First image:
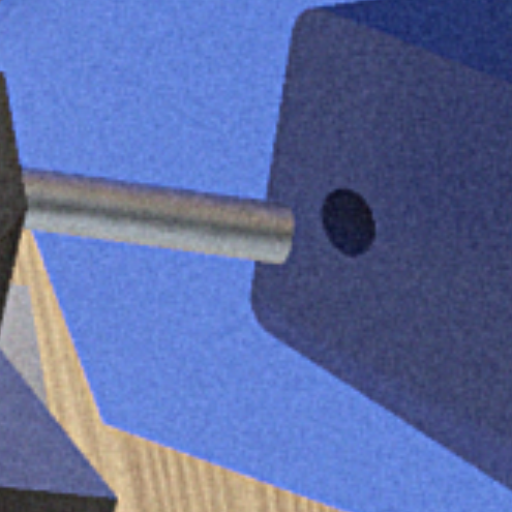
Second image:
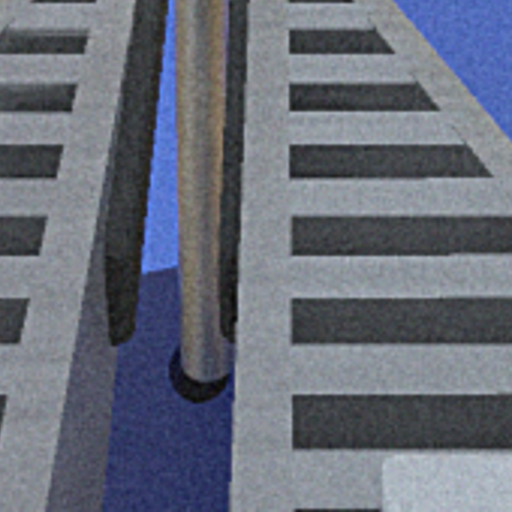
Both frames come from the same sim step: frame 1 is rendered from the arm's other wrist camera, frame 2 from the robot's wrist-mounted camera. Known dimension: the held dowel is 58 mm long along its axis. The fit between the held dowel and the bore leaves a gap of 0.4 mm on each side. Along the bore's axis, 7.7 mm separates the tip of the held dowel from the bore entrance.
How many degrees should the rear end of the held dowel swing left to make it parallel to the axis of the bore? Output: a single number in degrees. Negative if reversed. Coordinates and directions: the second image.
1

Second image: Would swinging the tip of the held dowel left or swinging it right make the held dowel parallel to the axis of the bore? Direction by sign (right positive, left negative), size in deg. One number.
1

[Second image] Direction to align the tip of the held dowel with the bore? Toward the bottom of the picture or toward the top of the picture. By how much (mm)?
Up, 0.5 mm

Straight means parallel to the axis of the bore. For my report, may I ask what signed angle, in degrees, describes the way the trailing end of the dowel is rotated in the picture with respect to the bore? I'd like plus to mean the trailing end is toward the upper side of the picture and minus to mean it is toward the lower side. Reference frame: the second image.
+30°

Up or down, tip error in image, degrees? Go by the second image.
Down 30°

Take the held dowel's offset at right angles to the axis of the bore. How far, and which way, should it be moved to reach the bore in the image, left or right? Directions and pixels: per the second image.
1.0 mm left

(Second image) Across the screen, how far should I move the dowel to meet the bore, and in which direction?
1.0 mm to the left
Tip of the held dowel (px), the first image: (282, 233)
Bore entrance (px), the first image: (347, 222)
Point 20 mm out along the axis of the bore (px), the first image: (143, 273)
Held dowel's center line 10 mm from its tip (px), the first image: (147, 214)
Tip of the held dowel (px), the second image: (207, 357)
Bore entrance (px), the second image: (199, 368)
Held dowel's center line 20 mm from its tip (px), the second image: (205, 165)
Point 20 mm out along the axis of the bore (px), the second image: (186, 316)
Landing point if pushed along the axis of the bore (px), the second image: (211, 375)
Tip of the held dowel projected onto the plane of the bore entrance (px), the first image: (356, 214)
